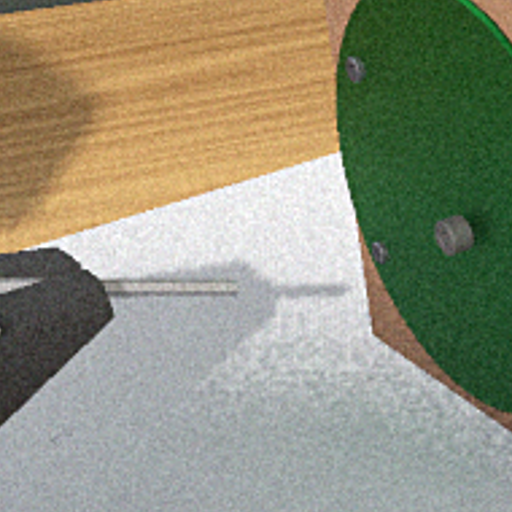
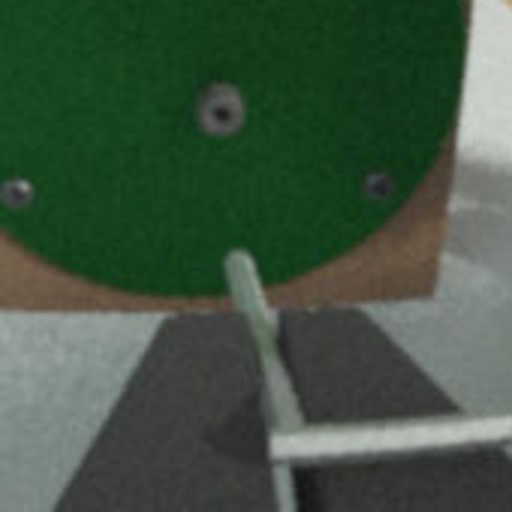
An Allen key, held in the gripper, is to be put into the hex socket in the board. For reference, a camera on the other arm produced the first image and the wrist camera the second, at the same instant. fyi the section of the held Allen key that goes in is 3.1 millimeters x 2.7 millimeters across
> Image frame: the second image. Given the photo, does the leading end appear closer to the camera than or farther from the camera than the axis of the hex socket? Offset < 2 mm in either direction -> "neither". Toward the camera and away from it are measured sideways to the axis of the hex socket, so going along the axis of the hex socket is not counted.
Closer
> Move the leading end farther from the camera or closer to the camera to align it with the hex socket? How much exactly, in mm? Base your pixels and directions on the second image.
4.2 mm farther
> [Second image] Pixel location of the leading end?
[237, 261]
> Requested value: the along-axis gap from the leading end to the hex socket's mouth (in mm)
44.9
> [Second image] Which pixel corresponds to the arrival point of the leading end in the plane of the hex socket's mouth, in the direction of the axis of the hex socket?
[211, 95]
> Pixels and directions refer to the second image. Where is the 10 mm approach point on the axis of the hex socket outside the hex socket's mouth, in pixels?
[226, 148]
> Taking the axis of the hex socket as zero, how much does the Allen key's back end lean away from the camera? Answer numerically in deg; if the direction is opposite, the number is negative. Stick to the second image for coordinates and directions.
-18.4
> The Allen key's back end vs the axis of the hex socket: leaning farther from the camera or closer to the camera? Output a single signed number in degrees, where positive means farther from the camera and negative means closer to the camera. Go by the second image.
-18.4
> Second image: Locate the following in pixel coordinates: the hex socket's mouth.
[220, 117]
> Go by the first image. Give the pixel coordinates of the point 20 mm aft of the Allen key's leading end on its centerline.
[130, 288]
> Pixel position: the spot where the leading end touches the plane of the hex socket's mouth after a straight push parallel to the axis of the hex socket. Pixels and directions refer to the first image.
[437, 218]
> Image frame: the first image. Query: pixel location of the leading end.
[236, 287]
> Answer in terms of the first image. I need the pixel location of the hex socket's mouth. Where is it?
[443, 239]
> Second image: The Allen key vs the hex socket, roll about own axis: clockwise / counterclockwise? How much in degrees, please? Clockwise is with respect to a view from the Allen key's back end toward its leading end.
Hard to tell from this view: somewhere between 27.0° clockwise and 15.0° counterclockwise. A closer look or another angle would help.
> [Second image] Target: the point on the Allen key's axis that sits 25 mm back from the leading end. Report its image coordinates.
[258, 335]
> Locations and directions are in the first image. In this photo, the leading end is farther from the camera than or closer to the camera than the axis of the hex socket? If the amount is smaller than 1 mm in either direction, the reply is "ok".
ok
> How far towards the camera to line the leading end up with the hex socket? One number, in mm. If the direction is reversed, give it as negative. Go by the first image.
-0.5
